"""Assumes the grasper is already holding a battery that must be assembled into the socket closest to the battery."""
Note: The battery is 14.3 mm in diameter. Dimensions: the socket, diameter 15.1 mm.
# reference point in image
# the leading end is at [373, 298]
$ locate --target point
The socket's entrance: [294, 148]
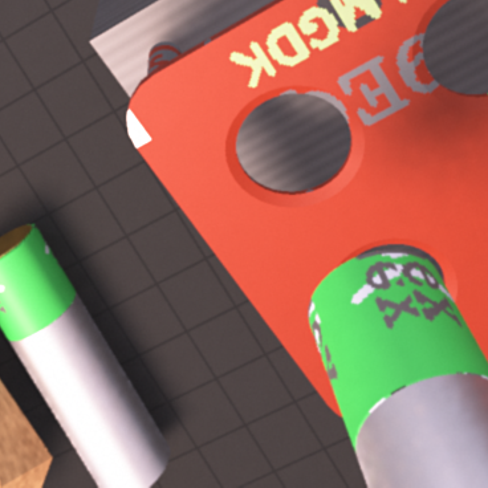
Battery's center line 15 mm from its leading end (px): [433, 430]
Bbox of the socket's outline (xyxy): [236, 96, 352, 197]
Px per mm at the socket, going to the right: 7.8
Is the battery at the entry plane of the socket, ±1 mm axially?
No
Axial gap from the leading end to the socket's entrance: 24.6 mm
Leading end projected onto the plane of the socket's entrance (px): [333, 168]
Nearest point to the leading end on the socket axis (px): [325, 274]
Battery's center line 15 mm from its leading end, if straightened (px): [410, 416]
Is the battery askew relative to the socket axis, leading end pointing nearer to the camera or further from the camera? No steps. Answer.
Nearer
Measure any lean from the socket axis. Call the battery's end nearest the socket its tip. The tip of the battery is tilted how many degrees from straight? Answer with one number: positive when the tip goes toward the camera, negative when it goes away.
+10°
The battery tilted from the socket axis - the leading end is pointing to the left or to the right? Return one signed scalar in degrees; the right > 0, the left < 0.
-6
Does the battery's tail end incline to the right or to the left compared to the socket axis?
Right
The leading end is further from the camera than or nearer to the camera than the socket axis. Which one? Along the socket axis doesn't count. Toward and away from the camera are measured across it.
Further
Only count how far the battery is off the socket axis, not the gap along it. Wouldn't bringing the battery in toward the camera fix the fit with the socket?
Yes
